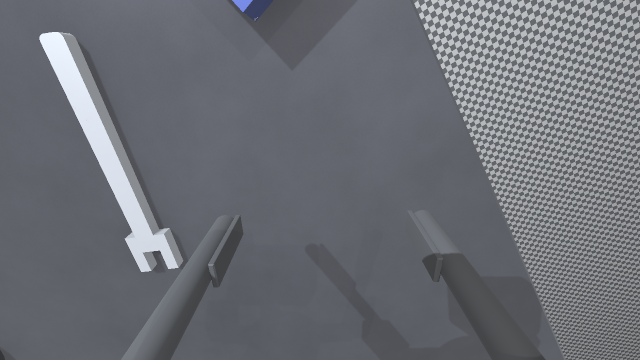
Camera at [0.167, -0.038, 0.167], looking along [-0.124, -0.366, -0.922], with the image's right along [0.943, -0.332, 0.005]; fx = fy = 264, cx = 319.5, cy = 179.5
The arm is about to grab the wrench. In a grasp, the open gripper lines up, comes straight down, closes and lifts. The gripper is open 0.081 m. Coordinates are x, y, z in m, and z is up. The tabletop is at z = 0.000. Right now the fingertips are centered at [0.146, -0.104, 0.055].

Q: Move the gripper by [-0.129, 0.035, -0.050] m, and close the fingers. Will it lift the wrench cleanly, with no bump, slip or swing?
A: Yes.

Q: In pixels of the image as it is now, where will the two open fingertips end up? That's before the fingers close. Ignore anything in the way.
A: [68, 197] and [186, 194]
